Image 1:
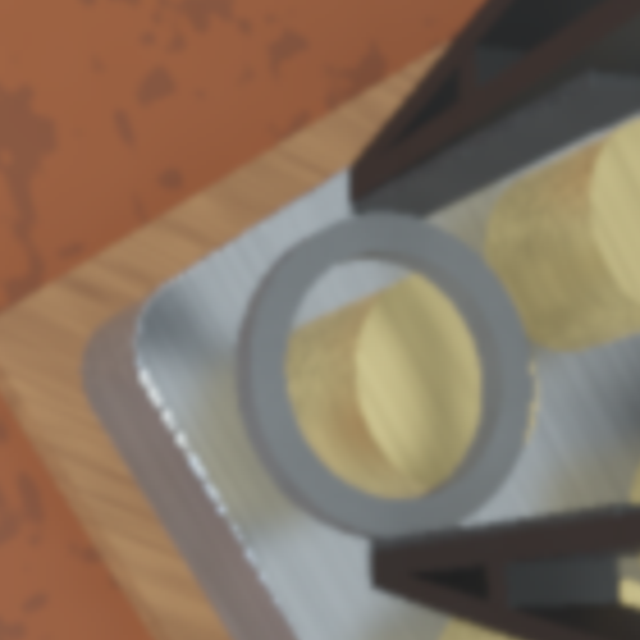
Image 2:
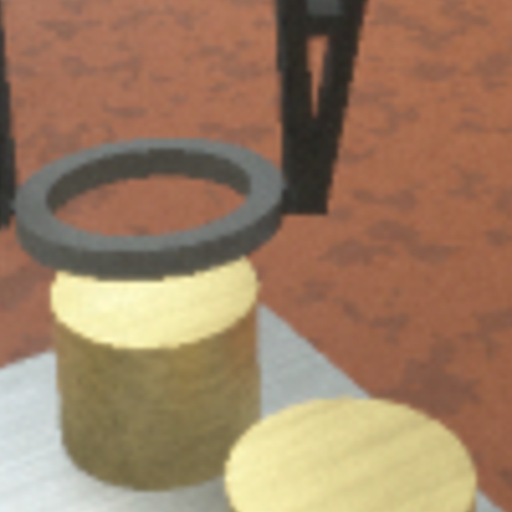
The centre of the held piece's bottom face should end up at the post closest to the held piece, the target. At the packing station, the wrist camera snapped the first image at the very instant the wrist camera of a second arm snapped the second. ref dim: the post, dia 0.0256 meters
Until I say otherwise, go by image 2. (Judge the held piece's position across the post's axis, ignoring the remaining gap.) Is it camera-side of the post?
No.

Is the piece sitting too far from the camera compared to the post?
Yes

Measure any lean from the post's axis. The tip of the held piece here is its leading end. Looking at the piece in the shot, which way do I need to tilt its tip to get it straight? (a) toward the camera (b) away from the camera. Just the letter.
b

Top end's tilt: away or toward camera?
away

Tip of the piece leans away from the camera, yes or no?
No
